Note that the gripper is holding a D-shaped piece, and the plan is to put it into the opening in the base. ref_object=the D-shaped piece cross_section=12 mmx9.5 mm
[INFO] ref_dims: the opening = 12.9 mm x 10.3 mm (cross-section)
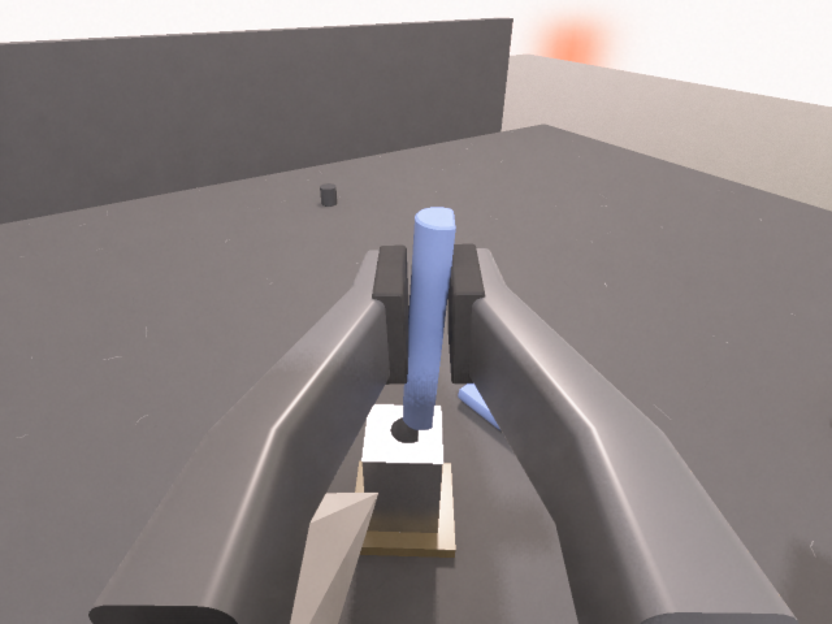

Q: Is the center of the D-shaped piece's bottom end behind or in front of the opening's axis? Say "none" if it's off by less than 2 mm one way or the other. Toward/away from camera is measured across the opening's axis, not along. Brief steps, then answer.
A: Tip at (421, 417), opening at (408, 429)
Gap along the axis ≈ 19.8 mm
Pushed straight in, it lands at (419, 458)
Its miss has a component of 28.5 px toward the viewer
Scale that way ≈ 2.29 px/mm
Offset = 28.5 / 2.29 = 12.4 mm
=> In front
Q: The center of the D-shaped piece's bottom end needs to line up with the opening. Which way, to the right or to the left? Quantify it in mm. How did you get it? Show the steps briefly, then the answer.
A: Tip at (421, 417), opening at (408, 429)
Gap along the axis ≈ 19.8 mm
Pushed straight in, it lands at (419, 458)
Its miss has a component of 12.3 px to the right
Scale that way ≈ 2.89 px/mm
Offset = 12.3 / 2.89 = 4.3 mm
=> 4.3 mm left
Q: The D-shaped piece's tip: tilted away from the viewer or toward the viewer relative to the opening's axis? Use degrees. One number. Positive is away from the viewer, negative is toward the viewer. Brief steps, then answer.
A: Tip at (421, 417)
50 mm back along its center line: (434, 281)
If it were straight, that would be at (425, 280)
The difference has a component of 0.9 px toward the viewer
At about 2.03 px/mm, that's 0.9 / 2.03 = 0.4 mm
Its rear end leans asin(0.4 / 50) = 0° that way
=> 0
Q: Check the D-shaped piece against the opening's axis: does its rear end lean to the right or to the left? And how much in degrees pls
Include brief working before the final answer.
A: Tip at (421, 417)
50 mm back along its center line: (434, 281)
If it were straight, that would be at (425, 280)
The difference has a component of 8.6 px to the right
At about 3.89 px/mm, that's 8.6 / 3.89 = 2.2 mm
Its rear end leans asin(2.2 / 50) = 3° that way, so its tip points to the left
=> 3° right
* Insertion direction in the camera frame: [-0.01, 0.83, 0.56]
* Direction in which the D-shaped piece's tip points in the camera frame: [-0.05, 0.82, 0.56]
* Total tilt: 3°
